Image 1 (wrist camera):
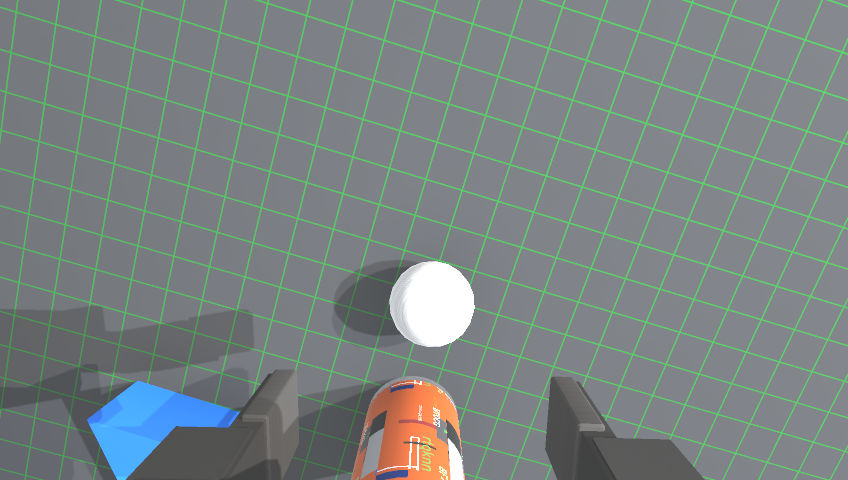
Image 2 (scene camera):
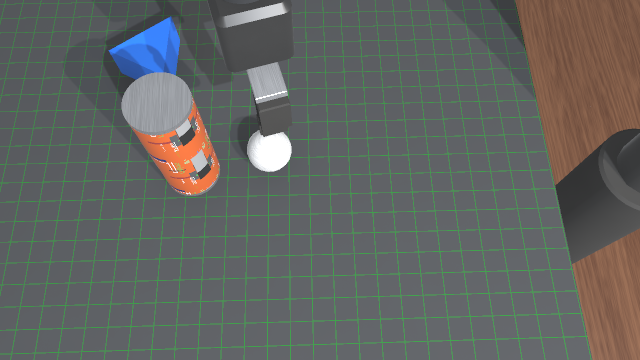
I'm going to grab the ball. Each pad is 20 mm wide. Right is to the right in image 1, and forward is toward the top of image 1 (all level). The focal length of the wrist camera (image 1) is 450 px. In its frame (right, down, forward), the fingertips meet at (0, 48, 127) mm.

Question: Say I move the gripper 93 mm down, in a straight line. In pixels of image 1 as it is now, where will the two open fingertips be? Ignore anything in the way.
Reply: (353, 302) and (497, 306)

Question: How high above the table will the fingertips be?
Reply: 32 mm

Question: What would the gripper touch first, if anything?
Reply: Nothing

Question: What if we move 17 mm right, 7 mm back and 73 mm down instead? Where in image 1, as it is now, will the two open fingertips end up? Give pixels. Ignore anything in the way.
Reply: (385, 333) and (543, 337)

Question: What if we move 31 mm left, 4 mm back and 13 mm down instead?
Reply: (212, 396) and (436, 401)

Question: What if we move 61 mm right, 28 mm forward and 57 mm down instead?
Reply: (490, 262) and (669, 267)

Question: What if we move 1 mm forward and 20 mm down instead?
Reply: (315, 371) and (531, 376)
